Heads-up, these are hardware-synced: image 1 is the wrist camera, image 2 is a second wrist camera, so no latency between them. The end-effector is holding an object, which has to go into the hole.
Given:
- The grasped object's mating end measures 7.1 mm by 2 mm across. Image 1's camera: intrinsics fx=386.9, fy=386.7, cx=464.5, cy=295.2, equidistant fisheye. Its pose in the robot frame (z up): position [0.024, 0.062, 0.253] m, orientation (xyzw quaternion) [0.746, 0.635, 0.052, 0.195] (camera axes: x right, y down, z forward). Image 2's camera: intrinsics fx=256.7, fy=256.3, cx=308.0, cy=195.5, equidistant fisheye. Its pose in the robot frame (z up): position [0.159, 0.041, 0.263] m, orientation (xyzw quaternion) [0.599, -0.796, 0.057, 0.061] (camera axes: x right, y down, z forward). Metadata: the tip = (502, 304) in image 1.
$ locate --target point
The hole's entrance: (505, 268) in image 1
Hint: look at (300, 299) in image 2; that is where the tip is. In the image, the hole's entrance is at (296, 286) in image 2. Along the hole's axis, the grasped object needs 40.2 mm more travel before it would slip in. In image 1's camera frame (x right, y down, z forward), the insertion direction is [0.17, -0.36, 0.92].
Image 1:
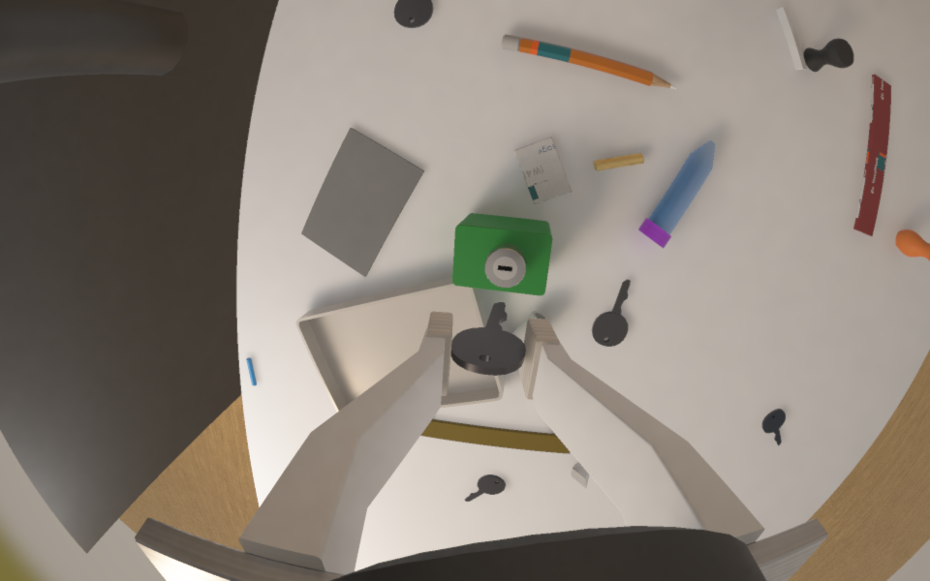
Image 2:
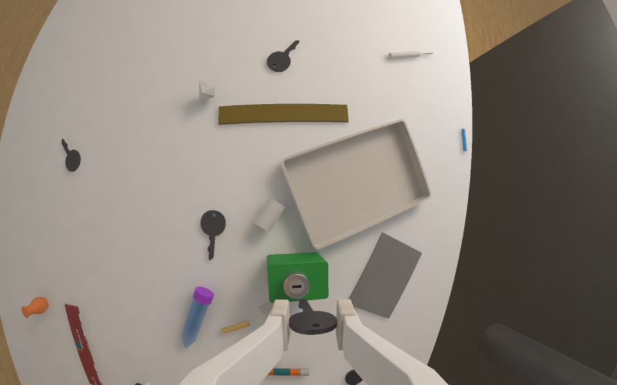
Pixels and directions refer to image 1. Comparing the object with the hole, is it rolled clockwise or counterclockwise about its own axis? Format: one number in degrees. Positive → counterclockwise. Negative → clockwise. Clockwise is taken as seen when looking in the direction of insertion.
-1
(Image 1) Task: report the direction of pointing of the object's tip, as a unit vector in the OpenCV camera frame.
[0.21, -0.39, 0.89]
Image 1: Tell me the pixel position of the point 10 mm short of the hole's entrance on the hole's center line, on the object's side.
(503, 274)
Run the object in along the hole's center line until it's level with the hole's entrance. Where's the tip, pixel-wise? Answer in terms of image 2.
(294, 282)
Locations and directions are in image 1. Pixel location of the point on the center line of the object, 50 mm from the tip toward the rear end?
(482, 366)
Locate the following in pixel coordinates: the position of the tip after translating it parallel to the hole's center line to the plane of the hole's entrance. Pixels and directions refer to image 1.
(508, 276)
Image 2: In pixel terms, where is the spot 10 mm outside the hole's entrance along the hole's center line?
(298, 290)
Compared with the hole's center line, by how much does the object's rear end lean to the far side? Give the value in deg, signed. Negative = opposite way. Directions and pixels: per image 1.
3
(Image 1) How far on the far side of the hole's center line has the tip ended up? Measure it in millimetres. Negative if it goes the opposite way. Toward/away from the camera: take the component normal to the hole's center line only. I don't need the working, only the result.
3.8
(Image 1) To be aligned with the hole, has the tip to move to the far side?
no
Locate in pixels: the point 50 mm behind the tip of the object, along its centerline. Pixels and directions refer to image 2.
(317, 330)
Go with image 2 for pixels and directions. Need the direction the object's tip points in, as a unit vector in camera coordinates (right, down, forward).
[-0.20, 0.06, 0.98]
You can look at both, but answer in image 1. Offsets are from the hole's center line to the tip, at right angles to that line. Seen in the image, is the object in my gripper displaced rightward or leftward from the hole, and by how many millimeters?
Rightward, 2.7 mm
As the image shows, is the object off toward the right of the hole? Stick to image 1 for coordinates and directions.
Yes
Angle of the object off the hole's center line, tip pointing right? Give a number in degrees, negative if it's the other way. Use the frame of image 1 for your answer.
2
